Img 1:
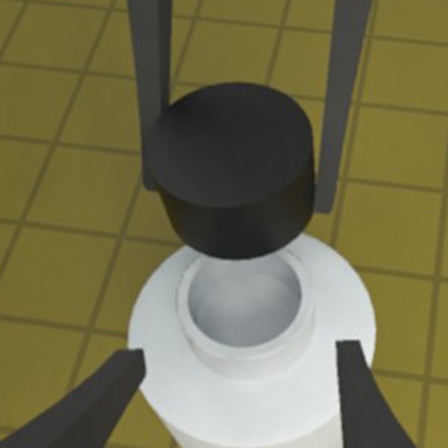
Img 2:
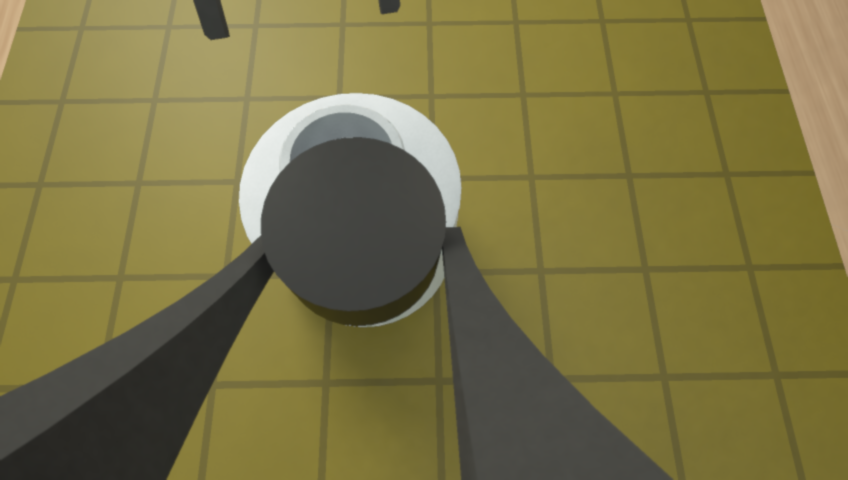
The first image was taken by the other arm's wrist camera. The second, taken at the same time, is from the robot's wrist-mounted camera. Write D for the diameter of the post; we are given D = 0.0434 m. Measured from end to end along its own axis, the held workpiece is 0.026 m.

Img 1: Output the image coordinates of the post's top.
[244, 295]
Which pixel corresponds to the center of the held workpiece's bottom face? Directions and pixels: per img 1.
[241, 199]
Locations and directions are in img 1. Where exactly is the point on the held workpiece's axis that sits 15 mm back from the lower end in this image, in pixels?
[235, 166]
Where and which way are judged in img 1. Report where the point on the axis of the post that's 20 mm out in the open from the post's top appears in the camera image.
[236, 260]
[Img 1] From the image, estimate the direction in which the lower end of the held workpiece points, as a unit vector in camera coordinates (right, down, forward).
[0.04, 0.45, 0.89]
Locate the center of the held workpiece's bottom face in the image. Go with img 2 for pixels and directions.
[361, 247]
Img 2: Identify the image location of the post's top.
[341, 156]
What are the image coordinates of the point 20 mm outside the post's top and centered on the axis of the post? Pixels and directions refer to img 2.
[332, 123]
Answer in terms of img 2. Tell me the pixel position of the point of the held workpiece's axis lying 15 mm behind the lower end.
[357, 232]
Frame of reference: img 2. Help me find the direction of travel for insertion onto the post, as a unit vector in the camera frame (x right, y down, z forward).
[0.00, 0.35, 0.94]
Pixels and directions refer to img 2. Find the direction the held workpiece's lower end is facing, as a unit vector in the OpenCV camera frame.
[-0.04, 0.31, 0.95]
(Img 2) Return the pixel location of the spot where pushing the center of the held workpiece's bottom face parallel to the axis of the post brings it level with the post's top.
[362, 250]
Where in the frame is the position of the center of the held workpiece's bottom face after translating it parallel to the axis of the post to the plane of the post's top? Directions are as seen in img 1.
[242, 204]
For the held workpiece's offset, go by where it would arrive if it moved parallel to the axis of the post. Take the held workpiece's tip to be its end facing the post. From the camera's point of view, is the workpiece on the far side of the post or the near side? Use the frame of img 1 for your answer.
The far side
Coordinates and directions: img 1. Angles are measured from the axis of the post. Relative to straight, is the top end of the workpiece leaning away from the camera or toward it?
It leans 2.9 degrees away from the camera.
